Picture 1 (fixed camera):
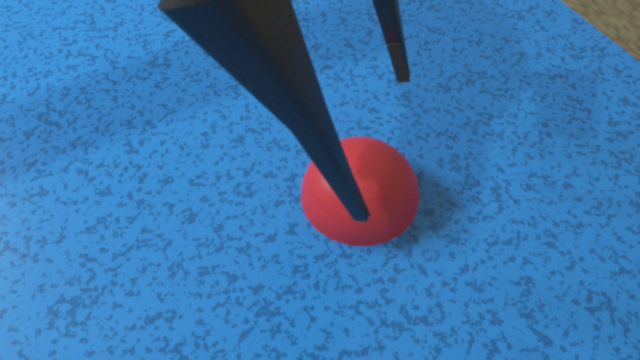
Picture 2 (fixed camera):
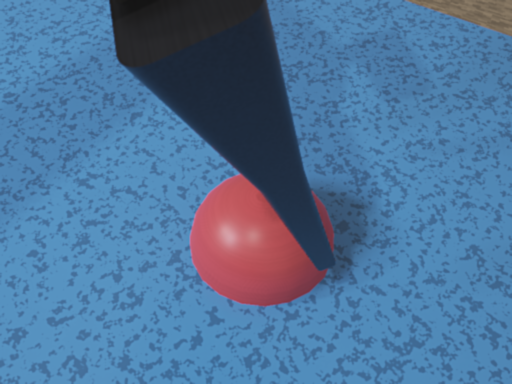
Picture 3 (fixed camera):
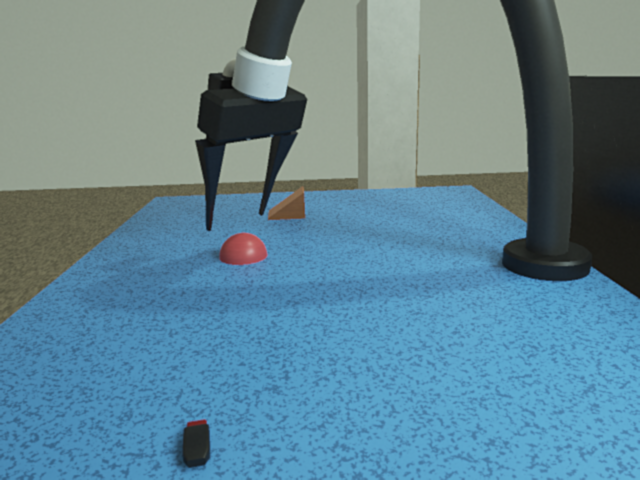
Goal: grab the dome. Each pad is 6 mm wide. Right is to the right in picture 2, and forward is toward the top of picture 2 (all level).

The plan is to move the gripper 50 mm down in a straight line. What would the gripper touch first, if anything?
The table
